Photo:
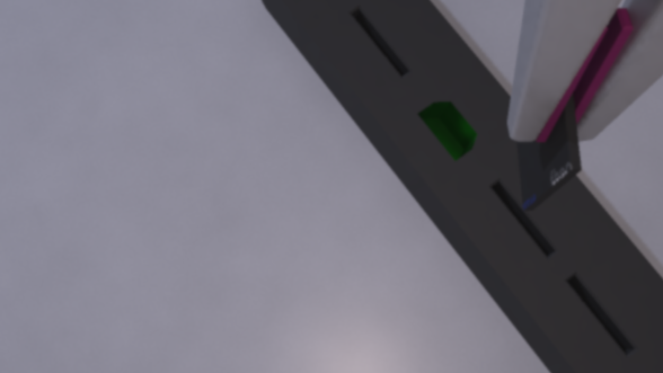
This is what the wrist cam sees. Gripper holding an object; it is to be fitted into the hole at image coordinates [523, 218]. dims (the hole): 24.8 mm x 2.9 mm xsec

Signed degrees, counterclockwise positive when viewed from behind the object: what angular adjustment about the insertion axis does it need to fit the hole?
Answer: +35
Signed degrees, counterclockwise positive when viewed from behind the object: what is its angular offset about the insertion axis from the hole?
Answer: -35
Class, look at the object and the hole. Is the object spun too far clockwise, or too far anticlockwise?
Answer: clockwise
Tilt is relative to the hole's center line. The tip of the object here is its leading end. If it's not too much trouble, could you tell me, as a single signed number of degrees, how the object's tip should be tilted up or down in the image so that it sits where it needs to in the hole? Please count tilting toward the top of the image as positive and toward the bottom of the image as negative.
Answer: +3°
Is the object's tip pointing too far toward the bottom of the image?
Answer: Yes
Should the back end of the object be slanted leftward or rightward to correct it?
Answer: It should be slanted rightward.
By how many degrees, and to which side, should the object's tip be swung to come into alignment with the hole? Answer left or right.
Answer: 2 degrees, left
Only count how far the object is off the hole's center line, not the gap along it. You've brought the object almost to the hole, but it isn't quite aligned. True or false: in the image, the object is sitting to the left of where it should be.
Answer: True
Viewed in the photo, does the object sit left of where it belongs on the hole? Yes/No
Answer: Yes
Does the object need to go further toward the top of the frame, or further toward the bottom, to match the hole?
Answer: Further toward the bottom
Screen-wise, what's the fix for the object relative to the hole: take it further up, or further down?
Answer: Take it further down on the screen.
